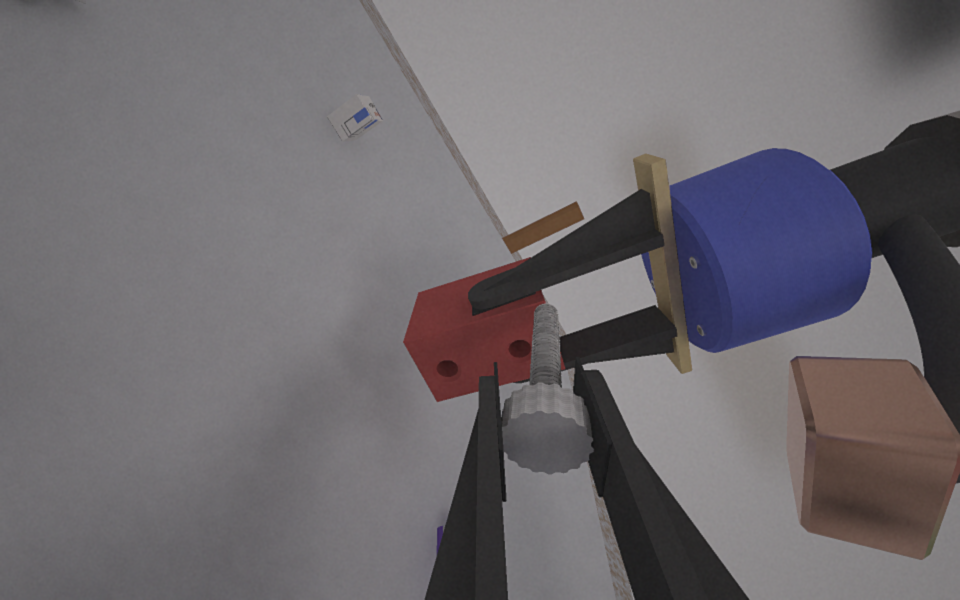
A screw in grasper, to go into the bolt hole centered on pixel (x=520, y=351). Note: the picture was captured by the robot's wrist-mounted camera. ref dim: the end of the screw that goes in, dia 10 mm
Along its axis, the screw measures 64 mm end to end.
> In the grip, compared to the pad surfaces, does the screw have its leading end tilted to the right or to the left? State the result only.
right

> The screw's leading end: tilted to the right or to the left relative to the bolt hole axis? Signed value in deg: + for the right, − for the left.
9

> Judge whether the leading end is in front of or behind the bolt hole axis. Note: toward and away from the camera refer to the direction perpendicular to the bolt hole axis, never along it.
in front
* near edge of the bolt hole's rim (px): [517, 342]
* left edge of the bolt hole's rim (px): [509, 353]
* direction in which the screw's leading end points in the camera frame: [0.17, -0.49, 0.85]
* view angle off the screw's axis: 32°
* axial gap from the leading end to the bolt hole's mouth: 5.2 mm
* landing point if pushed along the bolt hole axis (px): [544, 306]
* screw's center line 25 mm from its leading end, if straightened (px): [558, 351]
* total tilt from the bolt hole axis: 10°
